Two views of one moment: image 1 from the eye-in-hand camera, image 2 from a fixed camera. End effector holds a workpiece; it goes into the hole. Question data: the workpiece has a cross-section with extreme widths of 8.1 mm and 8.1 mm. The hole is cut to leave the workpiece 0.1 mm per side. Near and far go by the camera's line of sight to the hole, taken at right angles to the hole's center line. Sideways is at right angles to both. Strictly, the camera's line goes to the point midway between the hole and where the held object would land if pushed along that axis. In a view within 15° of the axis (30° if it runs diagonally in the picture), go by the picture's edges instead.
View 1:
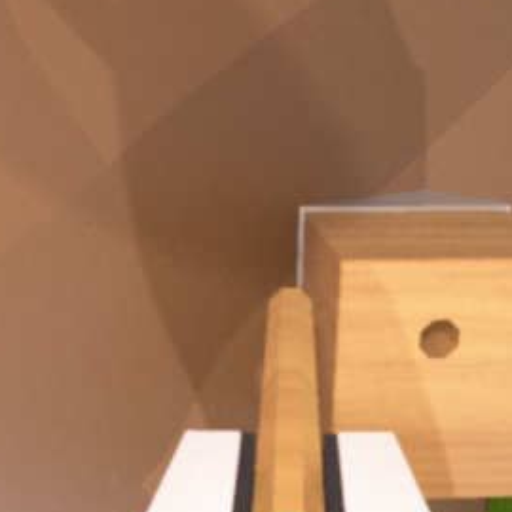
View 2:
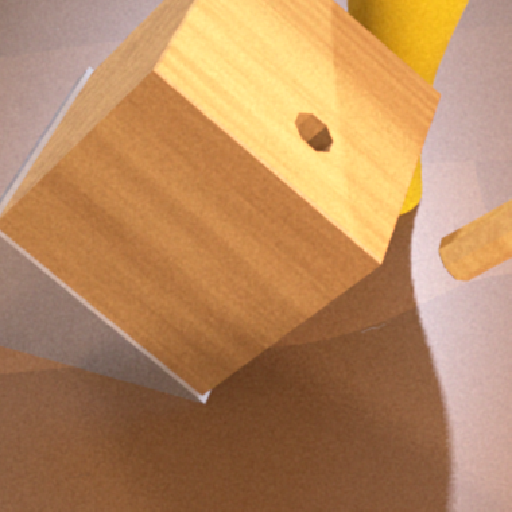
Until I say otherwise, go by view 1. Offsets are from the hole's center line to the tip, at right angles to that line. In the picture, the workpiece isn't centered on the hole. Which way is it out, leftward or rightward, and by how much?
Leftward, 31.8 mm
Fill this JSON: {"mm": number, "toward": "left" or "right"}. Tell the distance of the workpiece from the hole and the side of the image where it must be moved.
{"mm": 31.8, "toward": "right"}
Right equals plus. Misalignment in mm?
-31.8 mm
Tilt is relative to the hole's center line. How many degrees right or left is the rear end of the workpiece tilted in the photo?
7° left.
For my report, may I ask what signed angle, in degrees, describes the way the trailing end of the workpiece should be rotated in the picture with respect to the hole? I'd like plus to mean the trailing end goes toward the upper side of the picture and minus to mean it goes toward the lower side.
+2°
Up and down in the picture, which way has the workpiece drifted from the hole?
Up
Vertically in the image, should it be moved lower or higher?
Lower
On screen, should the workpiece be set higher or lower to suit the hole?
lower
